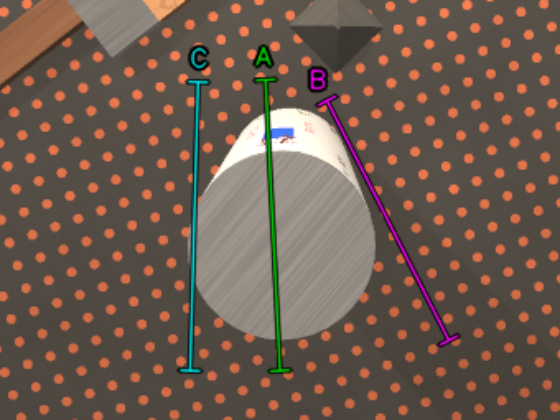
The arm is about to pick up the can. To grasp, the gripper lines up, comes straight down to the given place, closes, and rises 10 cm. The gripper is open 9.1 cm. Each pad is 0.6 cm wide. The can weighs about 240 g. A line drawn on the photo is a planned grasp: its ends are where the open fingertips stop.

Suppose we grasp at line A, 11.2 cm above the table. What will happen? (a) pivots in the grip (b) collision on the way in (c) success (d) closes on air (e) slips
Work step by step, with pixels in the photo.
Open fingertips: [265, 79] and [279, 370]
Way in: clear.
The fingers overlap it by 2.2 cm from their tips.
Width at the pads: 5.2 cm
Once gripped, the pads press on it head-on.
Weight: about 240 g
Center of mass: [286, 196], 0.3 cm horizontally from the middle of where it's gripped
The pads can hold that.
Answer: c
